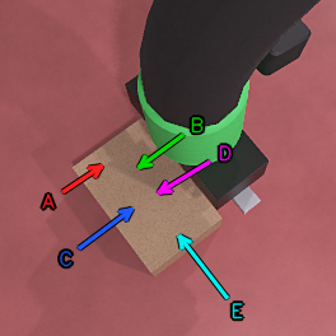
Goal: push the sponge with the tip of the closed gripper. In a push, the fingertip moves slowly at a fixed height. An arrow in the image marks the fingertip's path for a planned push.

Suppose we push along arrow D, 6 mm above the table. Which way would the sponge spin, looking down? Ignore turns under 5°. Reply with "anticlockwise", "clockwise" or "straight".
straight
